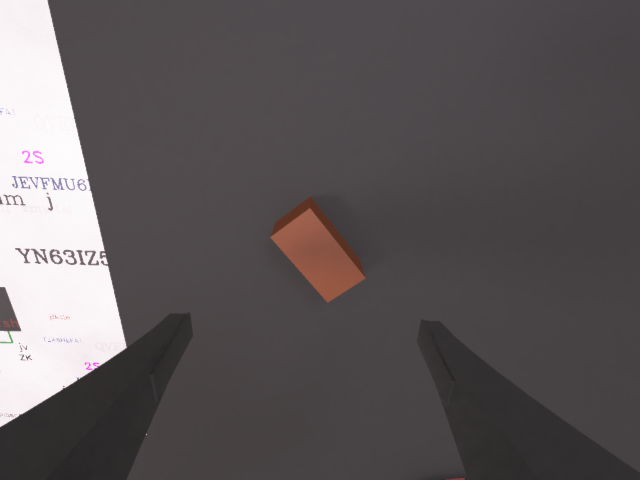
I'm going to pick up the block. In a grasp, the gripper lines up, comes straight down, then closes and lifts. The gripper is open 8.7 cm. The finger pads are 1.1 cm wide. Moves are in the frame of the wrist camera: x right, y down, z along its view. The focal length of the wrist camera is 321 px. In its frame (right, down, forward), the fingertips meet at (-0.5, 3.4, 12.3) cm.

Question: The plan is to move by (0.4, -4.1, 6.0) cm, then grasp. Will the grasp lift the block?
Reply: Yes.

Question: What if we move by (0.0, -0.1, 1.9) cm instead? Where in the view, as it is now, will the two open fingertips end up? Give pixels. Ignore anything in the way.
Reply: (209, 309) and (405, 315)

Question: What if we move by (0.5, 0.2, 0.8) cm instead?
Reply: (212, 325) and (425, 331)

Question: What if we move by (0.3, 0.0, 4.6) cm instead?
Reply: (232, 301) and (397, 306)

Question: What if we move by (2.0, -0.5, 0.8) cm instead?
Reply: (250, 305) and (461, 312)

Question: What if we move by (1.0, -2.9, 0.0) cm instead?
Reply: (217, 247) and (443, 255)

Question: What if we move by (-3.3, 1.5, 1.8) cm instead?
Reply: (132, 347) and (331, 352)

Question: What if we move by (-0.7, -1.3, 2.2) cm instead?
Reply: (195, 283) and (388, 289)
